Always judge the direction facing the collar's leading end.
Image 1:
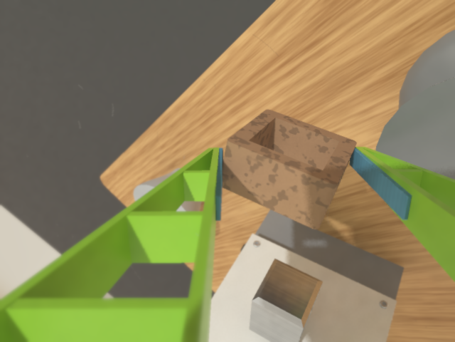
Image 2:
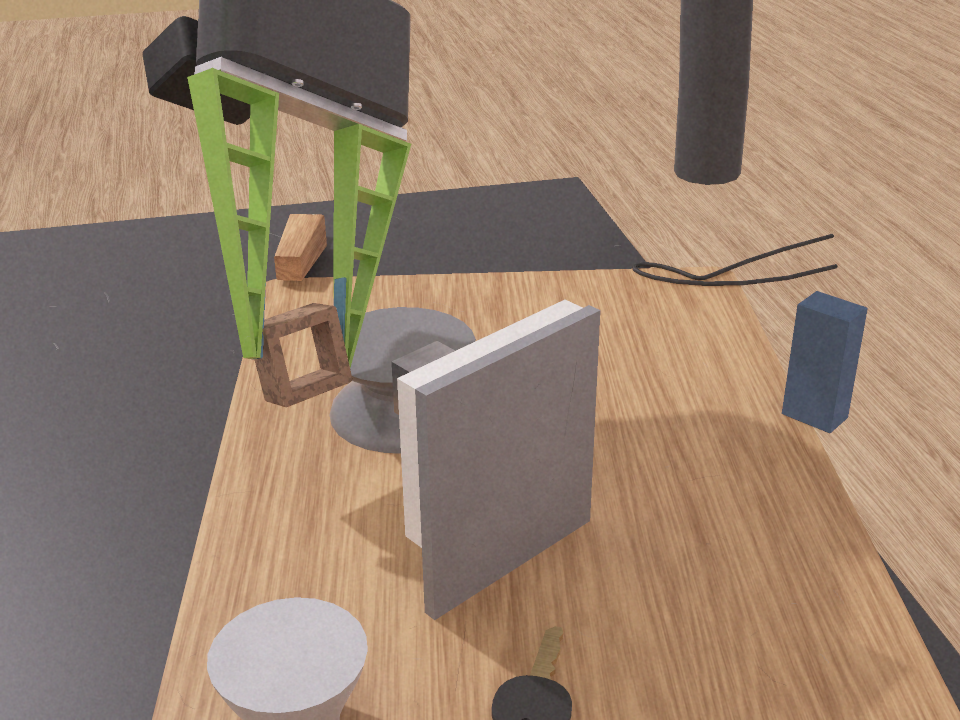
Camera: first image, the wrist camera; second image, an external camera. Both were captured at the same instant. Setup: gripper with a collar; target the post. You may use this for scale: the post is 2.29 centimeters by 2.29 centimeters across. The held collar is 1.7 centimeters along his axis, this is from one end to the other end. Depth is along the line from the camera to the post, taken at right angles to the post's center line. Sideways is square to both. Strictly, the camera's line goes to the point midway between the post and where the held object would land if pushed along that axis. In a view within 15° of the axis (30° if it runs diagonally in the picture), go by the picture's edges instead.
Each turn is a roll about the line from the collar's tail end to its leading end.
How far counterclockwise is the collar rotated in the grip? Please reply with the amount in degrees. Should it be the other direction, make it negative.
27
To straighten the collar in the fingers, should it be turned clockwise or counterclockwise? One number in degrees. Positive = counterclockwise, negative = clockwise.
-27
